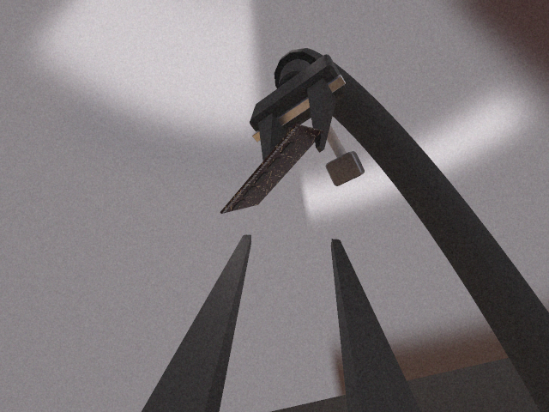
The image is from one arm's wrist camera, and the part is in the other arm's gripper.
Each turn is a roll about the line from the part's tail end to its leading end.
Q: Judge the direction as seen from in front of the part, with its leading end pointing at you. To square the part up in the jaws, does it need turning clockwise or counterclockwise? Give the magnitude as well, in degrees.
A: 16° clockwise
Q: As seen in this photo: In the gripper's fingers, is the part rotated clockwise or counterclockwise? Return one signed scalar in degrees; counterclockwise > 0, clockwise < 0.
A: +16
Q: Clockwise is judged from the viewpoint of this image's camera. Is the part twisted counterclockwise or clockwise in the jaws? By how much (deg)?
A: 16° counterclockwise
